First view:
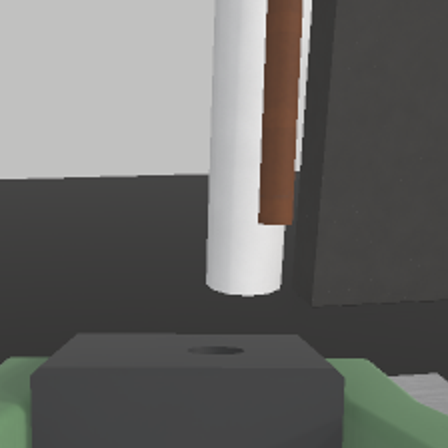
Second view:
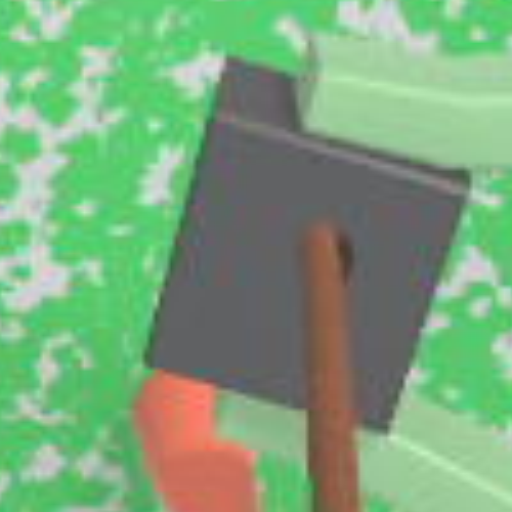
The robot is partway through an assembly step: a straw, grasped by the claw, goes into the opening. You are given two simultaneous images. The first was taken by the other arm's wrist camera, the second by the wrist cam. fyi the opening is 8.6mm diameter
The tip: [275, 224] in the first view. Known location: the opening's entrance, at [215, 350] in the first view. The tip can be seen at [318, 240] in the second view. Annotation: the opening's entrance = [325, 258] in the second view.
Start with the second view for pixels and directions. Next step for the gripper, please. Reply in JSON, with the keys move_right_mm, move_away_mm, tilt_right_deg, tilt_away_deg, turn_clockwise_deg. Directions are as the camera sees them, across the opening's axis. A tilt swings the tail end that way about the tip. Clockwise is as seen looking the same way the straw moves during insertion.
{"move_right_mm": 1.1, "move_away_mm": 8.9, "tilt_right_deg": -3, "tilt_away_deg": 0, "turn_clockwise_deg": 0}
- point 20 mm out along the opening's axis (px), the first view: [217, 212]
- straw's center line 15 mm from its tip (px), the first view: [279, 117]
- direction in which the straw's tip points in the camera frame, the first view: [-0.01, 0.98, 0.21]
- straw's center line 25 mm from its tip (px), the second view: [322, 308]
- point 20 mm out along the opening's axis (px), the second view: [319, 308]
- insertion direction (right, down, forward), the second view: [0.00, -0.47, 0.88]
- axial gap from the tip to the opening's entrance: 0.0184 m
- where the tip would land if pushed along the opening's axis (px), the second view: [324, 196]
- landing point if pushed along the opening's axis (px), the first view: [272, 348]
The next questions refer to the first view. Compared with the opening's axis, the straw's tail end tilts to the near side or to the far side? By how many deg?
3° to the near side
